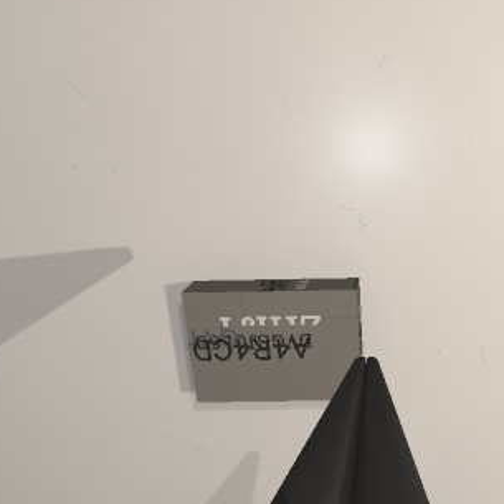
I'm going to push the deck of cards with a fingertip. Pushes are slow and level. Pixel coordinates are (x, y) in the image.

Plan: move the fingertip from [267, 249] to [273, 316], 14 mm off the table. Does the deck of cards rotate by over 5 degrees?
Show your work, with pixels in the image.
In the image, it goes mostly down.
The center of mass is at [277, 340]. Projected to the push's height, it's at [276, 344].
The push's line passes through the center of mass.
Pushing down, through the center of mass, slides it with almost no turn.
Answer: No.
